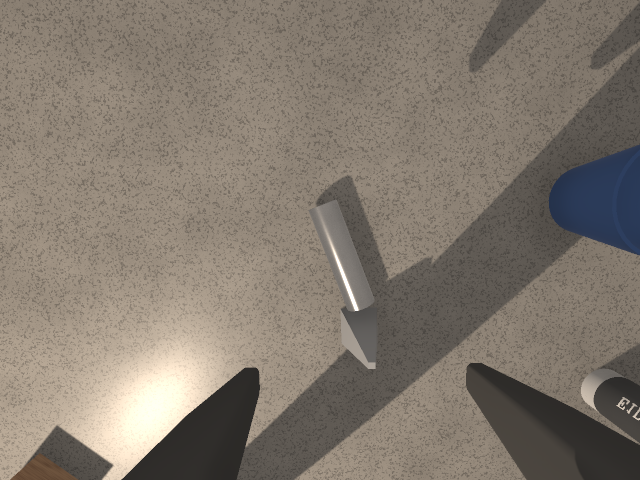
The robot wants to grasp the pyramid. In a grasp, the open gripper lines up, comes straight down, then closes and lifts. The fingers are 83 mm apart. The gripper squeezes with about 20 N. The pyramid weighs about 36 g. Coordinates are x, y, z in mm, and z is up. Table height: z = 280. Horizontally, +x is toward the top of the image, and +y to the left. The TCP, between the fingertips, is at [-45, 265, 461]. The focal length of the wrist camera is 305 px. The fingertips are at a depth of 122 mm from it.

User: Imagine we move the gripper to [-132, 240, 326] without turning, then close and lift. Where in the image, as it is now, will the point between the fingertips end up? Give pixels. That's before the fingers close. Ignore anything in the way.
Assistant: [367, 382]

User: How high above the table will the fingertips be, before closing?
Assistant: 46 mm

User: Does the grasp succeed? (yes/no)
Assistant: no

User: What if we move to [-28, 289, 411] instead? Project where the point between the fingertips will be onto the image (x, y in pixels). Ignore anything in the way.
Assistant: [307, 297]

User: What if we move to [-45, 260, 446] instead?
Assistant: [370, 358]

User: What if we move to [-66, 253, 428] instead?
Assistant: [377, 379]

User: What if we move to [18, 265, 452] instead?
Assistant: [362, 219]
